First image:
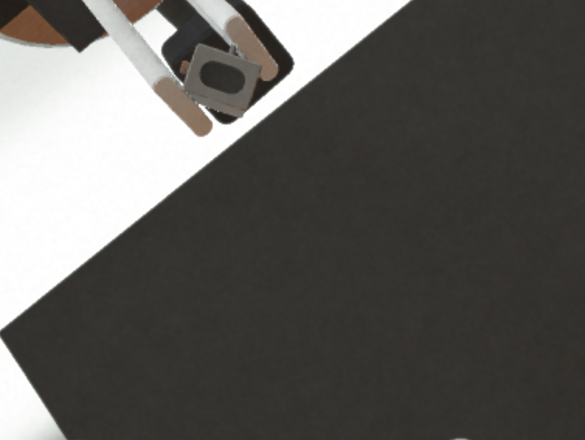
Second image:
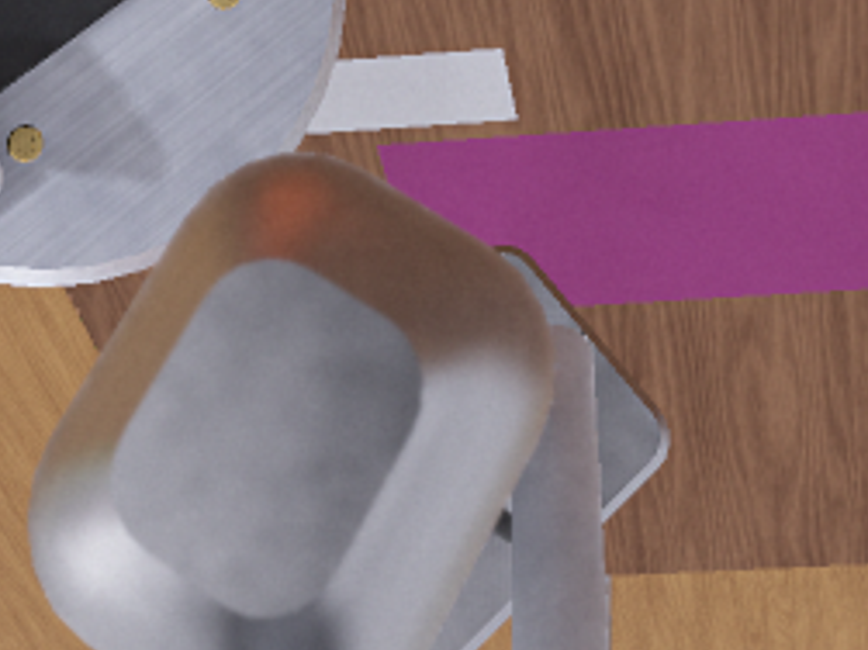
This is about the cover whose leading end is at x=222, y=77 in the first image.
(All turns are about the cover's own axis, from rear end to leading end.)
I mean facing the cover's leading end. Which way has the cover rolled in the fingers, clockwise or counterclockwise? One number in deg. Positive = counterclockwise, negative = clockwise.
30
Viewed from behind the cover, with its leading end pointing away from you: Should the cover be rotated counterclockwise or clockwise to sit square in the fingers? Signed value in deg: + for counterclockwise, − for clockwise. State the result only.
30
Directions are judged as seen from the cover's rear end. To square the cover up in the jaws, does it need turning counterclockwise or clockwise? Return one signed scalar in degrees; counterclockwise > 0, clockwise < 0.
30
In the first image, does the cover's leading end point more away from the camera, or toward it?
Toward
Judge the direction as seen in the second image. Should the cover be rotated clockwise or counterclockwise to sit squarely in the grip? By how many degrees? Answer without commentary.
Counterclockwise, 30°
